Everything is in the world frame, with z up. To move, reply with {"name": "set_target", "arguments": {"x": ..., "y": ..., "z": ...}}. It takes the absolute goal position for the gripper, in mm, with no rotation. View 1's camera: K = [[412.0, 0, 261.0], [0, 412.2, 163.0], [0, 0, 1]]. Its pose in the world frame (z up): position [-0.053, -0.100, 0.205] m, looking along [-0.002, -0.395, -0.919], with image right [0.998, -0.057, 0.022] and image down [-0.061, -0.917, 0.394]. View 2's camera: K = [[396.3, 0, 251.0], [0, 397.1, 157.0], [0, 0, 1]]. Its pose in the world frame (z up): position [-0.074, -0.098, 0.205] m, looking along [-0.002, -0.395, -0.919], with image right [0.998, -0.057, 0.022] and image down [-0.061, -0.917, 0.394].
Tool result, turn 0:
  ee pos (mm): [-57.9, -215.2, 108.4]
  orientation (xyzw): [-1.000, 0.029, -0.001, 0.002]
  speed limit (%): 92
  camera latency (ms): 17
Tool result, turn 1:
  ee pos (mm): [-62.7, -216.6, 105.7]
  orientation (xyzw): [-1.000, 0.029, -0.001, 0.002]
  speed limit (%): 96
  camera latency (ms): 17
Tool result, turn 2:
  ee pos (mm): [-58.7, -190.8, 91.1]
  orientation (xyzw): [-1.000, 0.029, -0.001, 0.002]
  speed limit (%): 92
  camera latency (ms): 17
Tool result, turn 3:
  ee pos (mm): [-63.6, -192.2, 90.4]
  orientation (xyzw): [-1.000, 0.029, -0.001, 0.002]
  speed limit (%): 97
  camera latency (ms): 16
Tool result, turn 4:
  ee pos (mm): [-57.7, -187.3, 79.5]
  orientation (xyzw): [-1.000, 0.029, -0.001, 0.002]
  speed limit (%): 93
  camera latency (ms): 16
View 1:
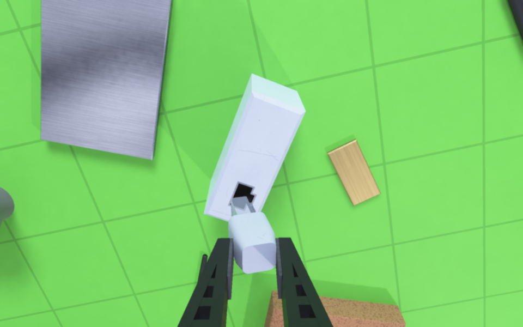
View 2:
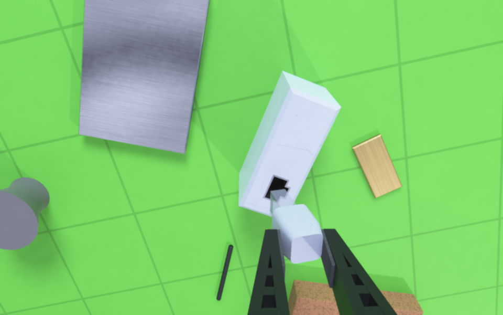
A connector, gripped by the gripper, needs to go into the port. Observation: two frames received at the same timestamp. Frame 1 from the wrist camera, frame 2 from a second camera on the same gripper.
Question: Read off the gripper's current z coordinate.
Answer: 79.5
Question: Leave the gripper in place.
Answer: {"name": "set_target", "arguments": {"x": -57.7, "y": -187.3, "z": 79.5}}
